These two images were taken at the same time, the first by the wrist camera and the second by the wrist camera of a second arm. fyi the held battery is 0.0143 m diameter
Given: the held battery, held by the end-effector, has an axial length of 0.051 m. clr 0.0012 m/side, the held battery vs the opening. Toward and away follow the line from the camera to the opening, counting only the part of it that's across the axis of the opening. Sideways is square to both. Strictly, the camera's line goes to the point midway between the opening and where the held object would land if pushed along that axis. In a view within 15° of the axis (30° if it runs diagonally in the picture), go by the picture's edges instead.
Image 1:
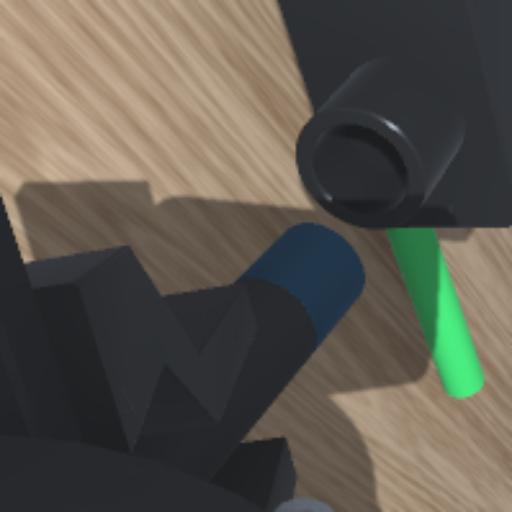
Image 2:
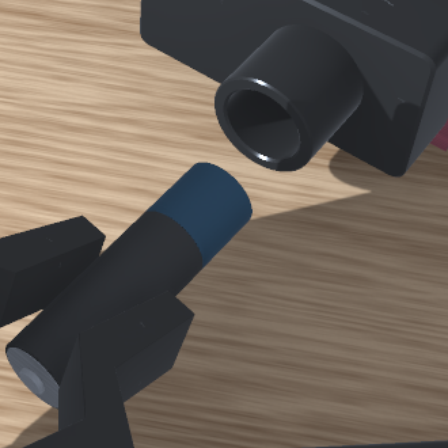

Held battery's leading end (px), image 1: (322, 264)
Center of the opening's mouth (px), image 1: (358, 171)
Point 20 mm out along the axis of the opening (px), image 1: (302, 241)
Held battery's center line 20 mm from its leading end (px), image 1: (248, 345)
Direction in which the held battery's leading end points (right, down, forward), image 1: [0.44, -0.45, 0.78]
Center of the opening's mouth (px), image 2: (261, 126)
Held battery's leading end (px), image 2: (221, 191)
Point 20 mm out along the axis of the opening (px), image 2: (201, 188)
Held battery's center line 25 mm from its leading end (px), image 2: (133, 279)
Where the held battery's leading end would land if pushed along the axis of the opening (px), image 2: (280, 130)
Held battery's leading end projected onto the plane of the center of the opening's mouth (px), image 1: (375, 193)

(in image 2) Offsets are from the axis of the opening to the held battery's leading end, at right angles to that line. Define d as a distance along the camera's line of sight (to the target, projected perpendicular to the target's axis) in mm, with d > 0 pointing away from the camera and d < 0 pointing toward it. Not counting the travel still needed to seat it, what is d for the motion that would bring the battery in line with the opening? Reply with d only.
3.2

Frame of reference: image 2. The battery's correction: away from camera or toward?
Away from the camera.

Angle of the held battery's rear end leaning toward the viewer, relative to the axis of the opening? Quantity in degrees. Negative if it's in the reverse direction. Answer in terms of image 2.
-4

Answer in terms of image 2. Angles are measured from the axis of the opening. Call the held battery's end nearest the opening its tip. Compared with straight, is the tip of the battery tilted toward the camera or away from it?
The tip is tilted 4° toward the camera.

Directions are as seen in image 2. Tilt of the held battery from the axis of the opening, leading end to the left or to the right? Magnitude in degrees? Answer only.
1 deg right

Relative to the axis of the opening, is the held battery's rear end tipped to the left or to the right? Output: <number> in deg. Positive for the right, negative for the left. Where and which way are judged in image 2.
-1

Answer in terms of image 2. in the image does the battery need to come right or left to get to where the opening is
left

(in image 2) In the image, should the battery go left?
Yes

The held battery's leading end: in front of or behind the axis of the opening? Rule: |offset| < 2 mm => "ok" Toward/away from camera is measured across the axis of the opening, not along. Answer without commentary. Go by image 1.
ok
